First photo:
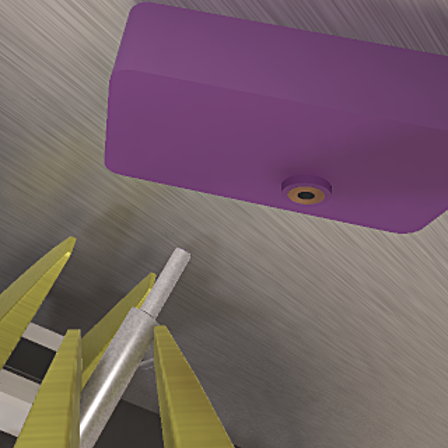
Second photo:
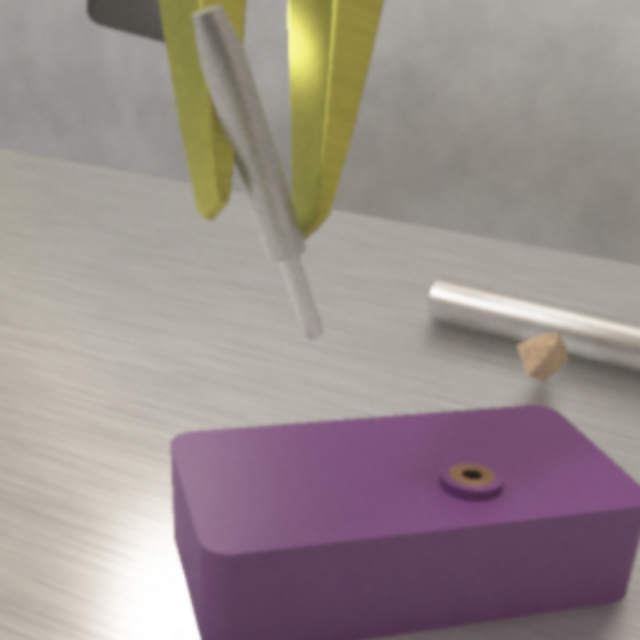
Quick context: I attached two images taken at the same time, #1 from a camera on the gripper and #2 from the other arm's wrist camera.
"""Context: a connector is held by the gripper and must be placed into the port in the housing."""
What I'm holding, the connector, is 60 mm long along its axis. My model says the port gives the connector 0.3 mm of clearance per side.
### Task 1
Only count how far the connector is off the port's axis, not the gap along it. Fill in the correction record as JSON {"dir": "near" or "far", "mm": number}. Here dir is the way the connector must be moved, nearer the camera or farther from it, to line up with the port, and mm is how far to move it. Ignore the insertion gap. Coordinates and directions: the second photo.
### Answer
{"dir": "far", "mm": 2.9}

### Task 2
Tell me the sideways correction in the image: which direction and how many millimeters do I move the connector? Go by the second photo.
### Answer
Right, 34.0 mm

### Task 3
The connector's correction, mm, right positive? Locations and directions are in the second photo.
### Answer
34.0 mm

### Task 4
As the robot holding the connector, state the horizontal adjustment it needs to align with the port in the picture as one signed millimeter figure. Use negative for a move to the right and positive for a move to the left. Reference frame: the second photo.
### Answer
-34.0 mm

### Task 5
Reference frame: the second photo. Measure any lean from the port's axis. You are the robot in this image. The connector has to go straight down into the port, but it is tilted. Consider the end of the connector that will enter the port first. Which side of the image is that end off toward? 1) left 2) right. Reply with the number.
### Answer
2

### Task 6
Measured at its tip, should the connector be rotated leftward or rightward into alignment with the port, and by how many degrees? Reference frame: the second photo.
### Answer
Leftward, 18°

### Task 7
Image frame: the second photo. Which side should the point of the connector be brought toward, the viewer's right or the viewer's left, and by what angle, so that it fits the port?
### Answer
The viewer's left, 18°

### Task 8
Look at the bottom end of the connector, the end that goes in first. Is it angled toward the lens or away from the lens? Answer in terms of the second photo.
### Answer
away
